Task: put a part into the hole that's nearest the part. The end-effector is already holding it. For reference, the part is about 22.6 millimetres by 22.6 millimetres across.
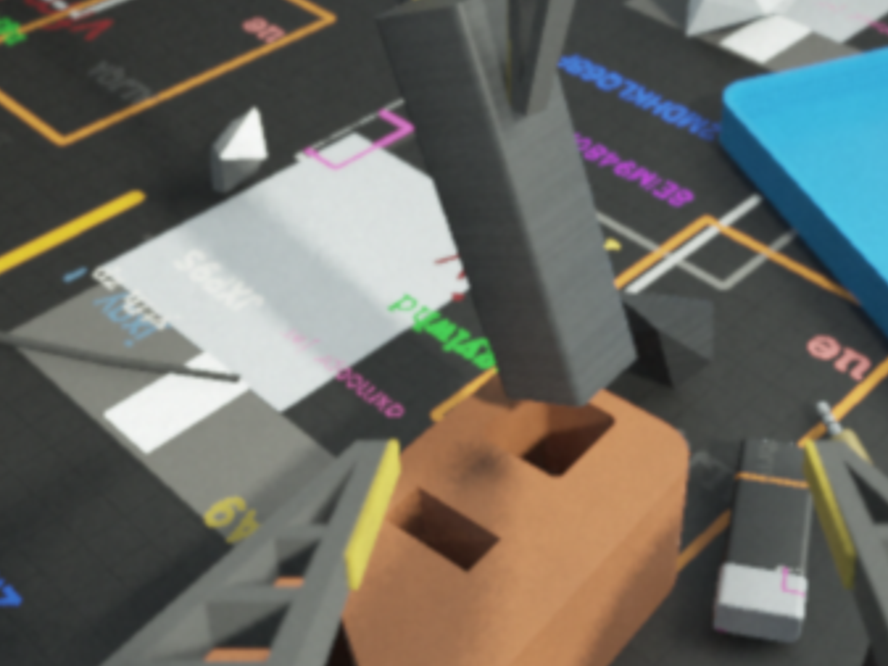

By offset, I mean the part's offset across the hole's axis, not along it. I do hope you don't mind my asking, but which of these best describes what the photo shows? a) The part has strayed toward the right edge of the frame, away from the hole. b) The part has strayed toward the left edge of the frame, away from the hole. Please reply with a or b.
a

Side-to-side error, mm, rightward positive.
5 mm

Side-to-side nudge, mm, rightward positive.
-5 mm

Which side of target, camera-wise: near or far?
Far.

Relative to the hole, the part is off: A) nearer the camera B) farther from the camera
B

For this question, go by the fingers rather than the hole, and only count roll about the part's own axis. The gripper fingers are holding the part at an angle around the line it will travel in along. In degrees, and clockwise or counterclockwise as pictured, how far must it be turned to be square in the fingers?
17 degrees, clockwise

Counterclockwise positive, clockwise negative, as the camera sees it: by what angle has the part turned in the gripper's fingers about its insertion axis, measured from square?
17°

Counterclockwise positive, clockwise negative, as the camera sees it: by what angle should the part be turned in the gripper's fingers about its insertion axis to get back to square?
-17°

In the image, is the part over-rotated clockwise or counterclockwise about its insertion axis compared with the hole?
counterclockwise

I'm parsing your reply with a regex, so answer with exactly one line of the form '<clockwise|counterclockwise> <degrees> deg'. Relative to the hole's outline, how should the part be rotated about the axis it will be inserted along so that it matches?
clockwise 4 deg

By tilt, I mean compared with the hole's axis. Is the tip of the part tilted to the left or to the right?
The tip is tilted to the right.

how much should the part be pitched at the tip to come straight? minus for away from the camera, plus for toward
-18°

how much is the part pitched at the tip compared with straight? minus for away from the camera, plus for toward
+18°

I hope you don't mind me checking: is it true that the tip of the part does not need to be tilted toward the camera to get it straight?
Yes
